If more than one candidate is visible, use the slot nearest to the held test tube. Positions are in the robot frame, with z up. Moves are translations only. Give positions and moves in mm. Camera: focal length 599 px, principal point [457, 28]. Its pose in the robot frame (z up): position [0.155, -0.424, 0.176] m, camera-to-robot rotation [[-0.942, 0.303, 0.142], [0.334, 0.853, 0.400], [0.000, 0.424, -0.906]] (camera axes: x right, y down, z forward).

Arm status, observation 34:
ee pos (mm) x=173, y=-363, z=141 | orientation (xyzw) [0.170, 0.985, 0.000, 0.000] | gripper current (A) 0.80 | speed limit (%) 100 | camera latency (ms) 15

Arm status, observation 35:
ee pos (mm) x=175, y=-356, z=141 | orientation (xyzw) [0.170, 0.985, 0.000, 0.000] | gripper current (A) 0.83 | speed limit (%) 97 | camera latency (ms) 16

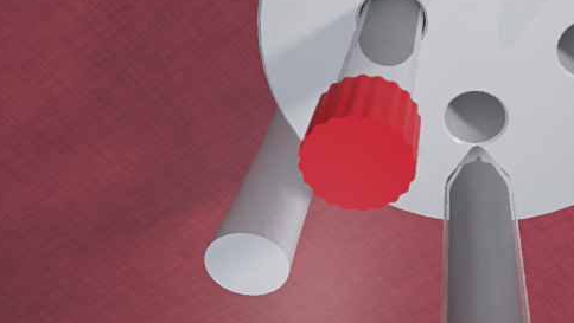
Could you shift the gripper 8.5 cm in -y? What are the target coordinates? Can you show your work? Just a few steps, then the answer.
Now at x=175, y=-356, z=141
Move by x=0, y=-85, z=0
x: 175 + 0 = 175
y: -356 - 85 = -441
z: 141 + 0 = 141
=> x=175, y=-441, z=141

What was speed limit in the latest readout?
97%

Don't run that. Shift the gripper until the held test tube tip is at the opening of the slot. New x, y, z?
x=175, y=-356, z=130
